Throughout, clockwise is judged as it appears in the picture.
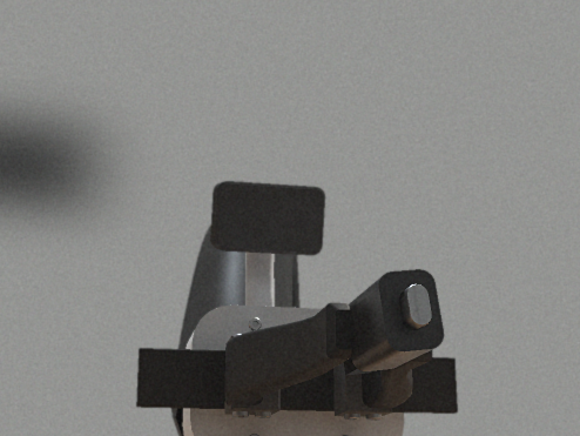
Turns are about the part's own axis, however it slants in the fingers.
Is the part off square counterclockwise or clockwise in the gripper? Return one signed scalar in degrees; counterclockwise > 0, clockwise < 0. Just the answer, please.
7.3
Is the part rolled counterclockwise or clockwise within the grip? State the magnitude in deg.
Counterclockwise, 7.3 degrees
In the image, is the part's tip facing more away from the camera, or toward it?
Toward
